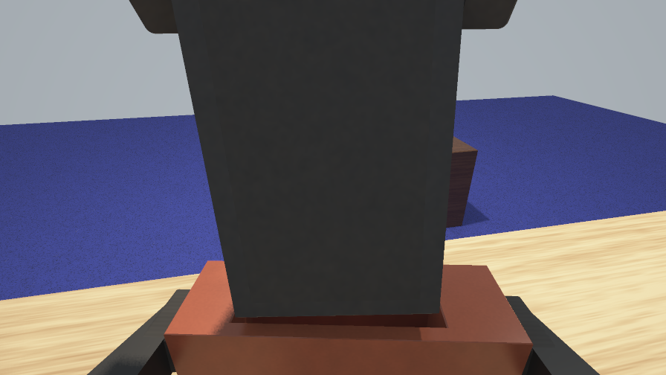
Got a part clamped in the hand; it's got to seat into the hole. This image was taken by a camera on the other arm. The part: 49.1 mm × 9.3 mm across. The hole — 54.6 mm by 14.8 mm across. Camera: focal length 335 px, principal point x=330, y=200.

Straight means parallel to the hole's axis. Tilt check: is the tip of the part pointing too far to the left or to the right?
right
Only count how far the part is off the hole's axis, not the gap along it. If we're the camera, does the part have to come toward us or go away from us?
away from us
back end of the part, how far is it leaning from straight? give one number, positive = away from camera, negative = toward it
+6°
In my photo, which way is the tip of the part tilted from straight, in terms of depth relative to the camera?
Toward the camera
